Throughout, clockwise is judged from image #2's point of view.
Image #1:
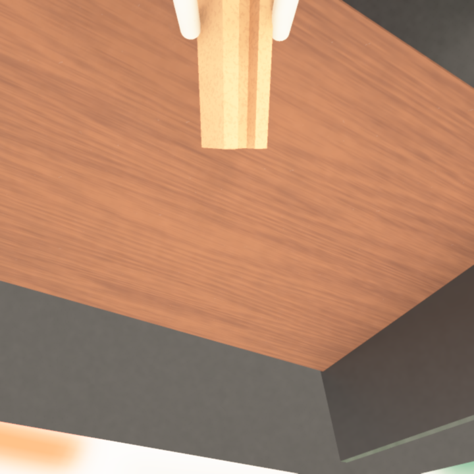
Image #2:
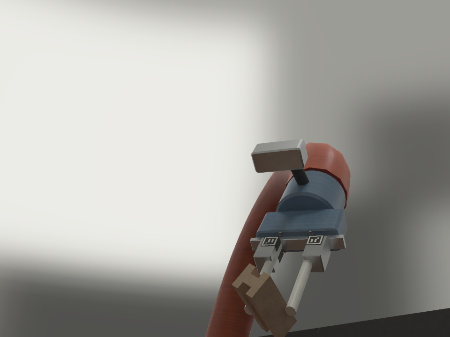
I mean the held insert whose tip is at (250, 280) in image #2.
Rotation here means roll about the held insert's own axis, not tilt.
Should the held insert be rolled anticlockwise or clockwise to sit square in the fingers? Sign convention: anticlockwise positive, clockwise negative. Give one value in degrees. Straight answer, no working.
30
